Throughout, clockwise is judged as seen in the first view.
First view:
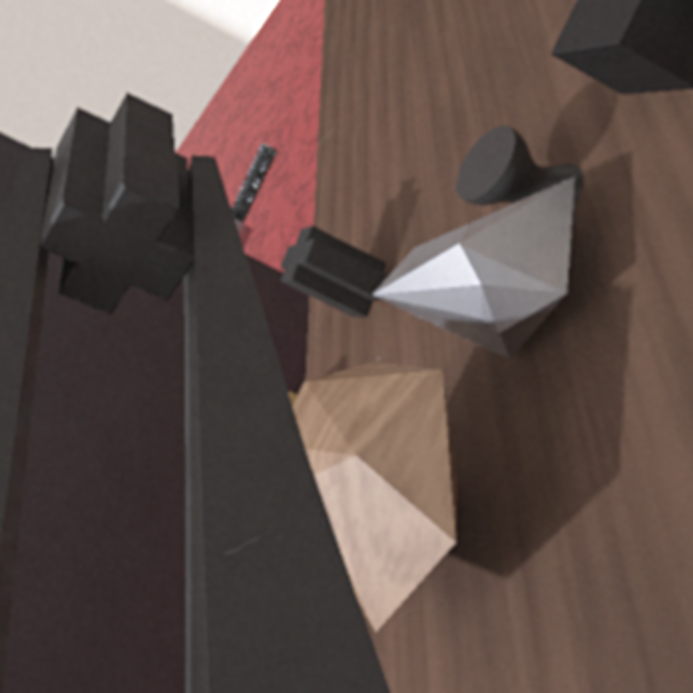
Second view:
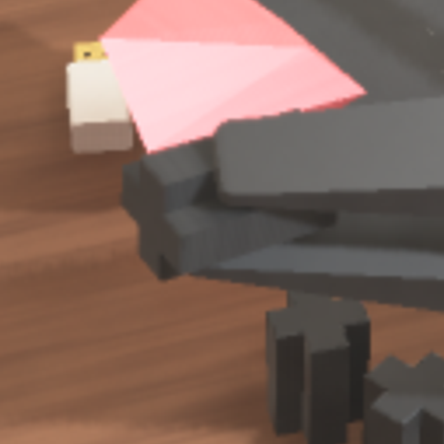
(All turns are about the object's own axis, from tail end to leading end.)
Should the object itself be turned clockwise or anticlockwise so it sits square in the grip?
Anticlockwise
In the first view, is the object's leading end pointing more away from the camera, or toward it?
Away
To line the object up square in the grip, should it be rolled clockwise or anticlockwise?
Anticlockwise
